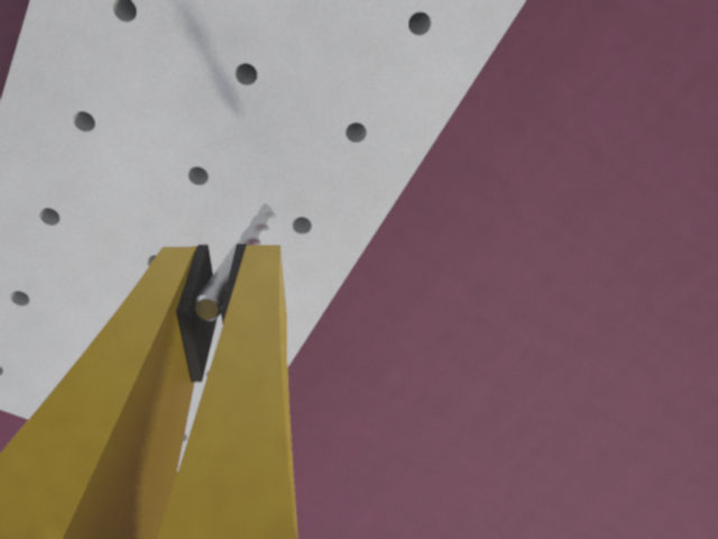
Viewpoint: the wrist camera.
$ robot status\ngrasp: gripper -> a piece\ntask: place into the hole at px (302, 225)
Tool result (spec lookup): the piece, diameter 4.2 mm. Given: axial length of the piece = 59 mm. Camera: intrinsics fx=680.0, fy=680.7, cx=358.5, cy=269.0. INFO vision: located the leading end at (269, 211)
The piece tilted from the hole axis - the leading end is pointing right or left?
Right
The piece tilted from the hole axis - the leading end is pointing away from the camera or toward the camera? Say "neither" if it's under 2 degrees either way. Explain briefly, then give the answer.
Leading end at (269, 211)
50 mm back along its center line: (220, 287)
If it were straight, that would be at (239, 348)
The difference has a component of 52.6 px toward the camera
At about 4.97 px/mm, that's 52.6 / 4.97 = 10.6 mm
Its tail end leans asin(10.6 / 50) = 12° that way, so its leading end points away from the camera
Final answer: Away
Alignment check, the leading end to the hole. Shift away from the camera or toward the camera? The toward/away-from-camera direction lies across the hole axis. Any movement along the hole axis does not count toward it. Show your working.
Leading end at (269, 211), hole at (302, 225)
Gap along the axis ≈ 17.8 mm
Pushed straight in, it lands at (275, 179)
Its miss has a component of 41.4 px toward the camera
Scale that way ≈ 3.51 px/mm
Offset = 41.4 / 3.51 = 11.8 mm
Final answer: Away
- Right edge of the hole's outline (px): (311, 227)
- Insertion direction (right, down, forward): [-0.02, -0.53, 0.85]
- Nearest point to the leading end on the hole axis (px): (297, 260)
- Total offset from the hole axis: 14.5 mm
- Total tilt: 13 degrees
